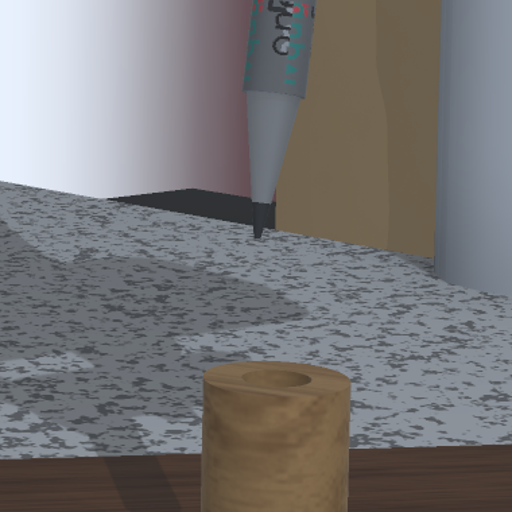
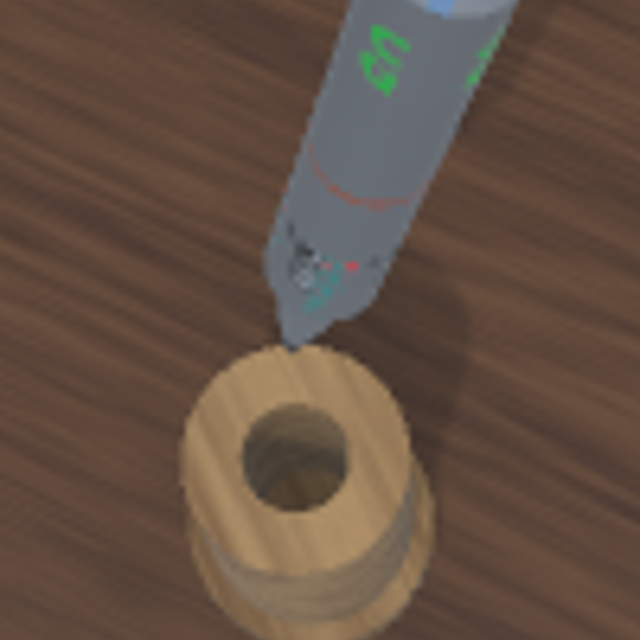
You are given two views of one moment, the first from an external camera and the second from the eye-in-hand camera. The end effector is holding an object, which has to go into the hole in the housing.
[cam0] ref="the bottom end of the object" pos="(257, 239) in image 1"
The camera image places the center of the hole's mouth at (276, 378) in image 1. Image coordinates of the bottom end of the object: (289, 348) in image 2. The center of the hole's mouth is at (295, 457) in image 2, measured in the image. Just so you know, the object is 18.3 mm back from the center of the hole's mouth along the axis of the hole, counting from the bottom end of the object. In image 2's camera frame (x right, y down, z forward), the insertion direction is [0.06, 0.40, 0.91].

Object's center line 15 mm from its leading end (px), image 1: (269, 130)
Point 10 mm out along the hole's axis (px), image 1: (278, 305)
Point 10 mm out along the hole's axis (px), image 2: (289, 432)
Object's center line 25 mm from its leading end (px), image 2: (333, 240)
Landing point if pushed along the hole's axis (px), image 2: (300, 400)
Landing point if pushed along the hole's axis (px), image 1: (254, 370)

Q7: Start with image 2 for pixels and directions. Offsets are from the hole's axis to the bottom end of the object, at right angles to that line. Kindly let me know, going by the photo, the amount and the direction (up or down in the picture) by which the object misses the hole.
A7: Up, 5.0 mm

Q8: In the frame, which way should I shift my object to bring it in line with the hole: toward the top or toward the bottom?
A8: bottom

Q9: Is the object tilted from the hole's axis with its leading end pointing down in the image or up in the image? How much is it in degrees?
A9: 4° down

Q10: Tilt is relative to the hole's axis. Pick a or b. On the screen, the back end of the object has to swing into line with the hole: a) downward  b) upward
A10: a

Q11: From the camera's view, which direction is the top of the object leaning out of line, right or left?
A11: Right

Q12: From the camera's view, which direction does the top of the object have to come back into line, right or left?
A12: Left

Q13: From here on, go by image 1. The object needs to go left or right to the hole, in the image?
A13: Right

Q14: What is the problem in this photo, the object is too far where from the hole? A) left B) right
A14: A
